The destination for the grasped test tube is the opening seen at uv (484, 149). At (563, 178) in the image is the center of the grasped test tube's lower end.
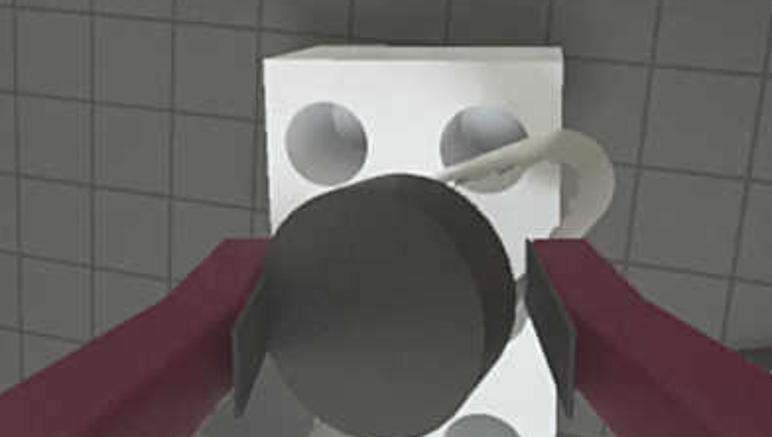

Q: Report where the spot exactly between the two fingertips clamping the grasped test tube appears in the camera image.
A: (405, 270)
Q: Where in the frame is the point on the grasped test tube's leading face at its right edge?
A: (609, 182)
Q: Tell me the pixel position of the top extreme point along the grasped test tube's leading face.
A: (566, 134)
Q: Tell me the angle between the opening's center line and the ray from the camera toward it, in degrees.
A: 14
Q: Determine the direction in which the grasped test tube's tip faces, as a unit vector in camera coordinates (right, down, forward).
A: [0.42, -0.04, 0.90]
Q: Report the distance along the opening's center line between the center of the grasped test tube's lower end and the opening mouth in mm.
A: Can't tell exactly from nearly end-on: roughly 0 to 22 mm. A look from the side would help.
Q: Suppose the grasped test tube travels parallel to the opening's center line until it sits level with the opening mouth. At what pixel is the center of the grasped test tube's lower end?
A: (563, 162)
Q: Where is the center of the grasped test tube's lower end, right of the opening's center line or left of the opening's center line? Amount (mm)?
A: 22.4 mm right
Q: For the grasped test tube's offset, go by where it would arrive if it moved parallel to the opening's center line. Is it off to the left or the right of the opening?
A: right
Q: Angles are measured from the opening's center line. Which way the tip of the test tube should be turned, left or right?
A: It should be turned to the left.
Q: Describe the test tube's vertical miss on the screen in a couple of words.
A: Too far down
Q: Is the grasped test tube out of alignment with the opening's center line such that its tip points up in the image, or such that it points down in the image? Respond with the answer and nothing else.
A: down
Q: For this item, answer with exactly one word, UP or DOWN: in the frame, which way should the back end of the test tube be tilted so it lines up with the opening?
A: DOWN
